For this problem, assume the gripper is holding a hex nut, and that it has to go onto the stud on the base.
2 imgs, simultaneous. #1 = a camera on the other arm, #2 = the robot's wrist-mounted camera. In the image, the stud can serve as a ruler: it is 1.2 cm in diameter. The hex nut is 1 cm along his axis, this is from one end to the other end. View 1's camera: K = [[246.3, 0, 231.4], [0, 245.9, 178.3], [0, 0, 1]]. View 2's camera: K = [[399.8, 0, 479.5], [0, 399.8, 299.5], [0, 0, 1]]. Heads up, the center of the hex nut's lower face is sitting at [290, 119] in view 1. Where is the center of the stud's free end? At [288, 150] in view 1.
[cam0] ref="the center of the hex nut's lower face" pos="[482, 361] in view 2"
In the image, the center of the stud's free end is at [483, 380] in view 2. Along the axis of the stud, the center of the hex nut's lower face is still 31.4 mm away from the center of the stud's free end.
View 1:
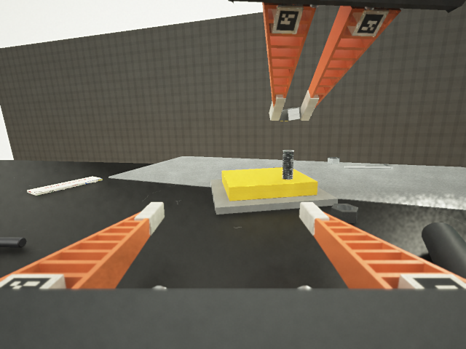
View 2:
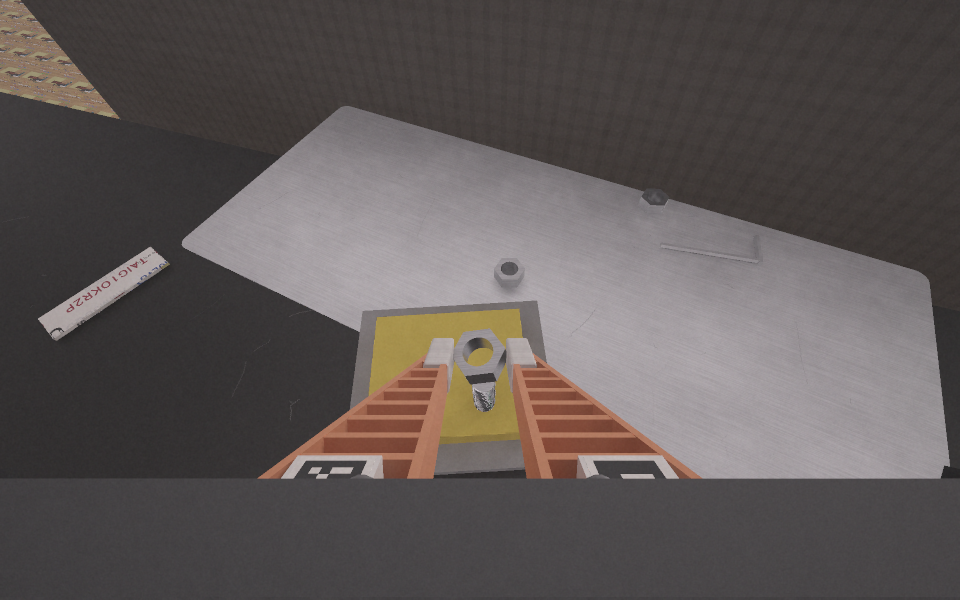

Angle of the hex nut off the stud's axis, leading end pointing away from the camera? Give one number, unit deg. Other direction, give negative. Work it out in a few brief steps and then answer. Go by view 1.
If it were straight, the hex nut would be seen about 89° from end-on
It's seen about 85° from end-on
Its top leans 89 - 85 = 4° closer to the camera, so its leading end points farther from the camera
Answer: 4
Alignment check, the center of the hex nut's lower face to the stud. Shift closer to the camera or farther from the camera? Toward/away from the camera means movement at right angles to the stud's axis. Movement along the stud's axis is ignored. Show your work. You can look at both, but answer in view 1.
View 1: leading end at [290, 119], stud at [288, 150]
View 2: leading end at [482, 361], stud at [483, 380]
Let g be the gap along the axis, d the offset away from view 1's camera, and s the offset to the right in view 1
s ≈ 1.5 mm
In view 1 it looks 30.6 mm out along the axis: 0.99 g + 0.13 d = 30.6
In view 2 it looks 8.0 mm out along the axis: 0.37 g + 0.87 d - 0.33 s = 8.0
Solving: g = 31.4 mm, d = -3.6 mm
Answer: farther
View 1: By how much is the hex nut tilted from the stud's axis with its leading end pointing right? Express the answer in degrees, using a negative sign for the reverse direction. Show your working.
Leading end at [290, 119]
10 mm back along its center line: [289, 109]
If it were straight, that would be at [291, 109]
The difference has a component of 1.4 px left
At about 1.04 px/mm, that's 1.4 / 1.04 = 1.3 mm
Its top leans asin(1.3 / 10) = 7° that way, so its leading end points right
Answer: 7
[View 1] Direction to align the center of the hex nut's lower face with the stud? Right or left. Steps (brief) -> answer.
Leading end at [290, 119], stud at [288, 150]
Gap along the axis ≈ 31.4 mm
Pushed straight on, it lands at [289, 150]
Its miss has a component of 1.5 px right
Scale that way ≈ 0.99 px/mm
Offset = 1.5 / 0.99 = 1.5 mm
Answer: left
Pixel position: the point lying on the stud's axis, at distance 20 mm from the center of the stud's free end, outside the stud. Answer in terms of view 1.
[288, 130]
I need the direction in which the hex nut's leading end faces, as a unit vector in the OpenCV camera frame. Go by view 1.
[0.17, 0.94, 0.28]
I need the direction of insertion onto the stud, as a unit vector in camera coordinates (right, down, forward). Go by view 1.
[0.03, 0.97, 0.24]
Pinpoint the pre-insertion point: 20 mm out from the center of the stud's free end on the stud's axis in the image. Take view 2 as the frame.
[482, 363]
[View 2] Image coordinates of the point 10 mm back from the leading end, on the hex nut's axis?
[477, 351]
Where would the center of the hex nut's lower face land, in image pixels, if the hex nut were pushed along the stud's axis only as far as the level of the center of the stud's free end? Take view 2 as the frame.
[483, 388]
